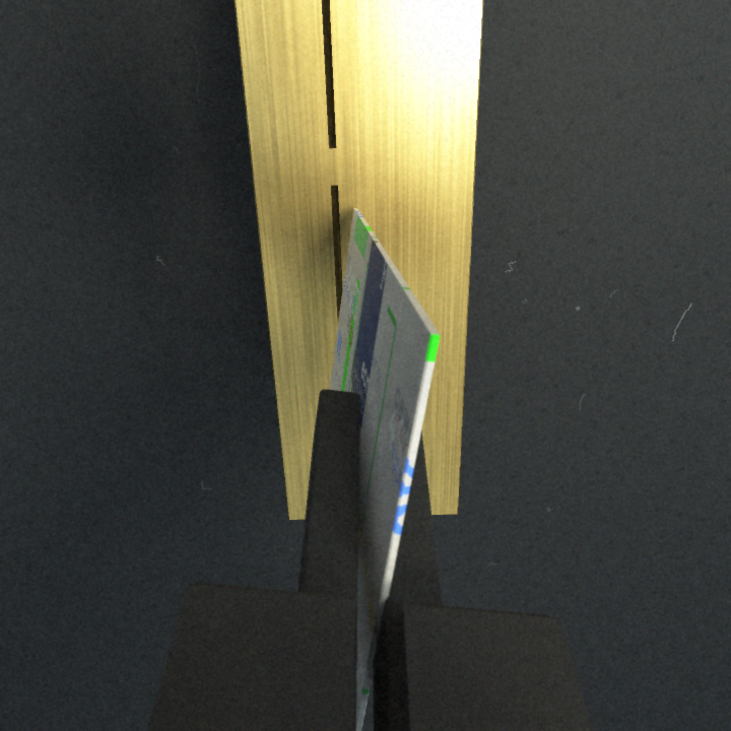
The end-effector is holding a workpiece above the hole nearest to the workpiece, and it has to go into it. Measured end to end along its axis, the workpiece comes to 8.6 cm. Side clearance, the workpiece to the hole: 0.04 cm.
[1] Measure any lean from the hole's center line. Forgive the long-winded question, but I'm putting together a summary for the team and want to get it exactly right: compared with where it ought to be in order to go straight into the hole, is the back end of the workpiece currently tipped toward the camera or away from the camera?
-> Toward

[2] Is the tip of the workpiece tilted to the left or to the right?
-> The tip is tilted to the left.

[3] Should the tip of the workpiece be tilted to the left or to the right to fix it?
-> The tip should be tilted to the right.

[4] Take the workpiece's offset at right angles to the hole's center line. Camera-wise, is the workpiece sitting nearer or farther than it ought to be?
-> farther

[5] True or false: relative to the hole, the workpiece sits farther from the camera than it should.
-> True

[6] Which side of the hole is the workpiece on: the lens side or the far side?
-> the far side

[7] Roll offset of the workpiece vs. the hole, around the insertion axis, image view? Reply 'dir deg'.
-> cw 10
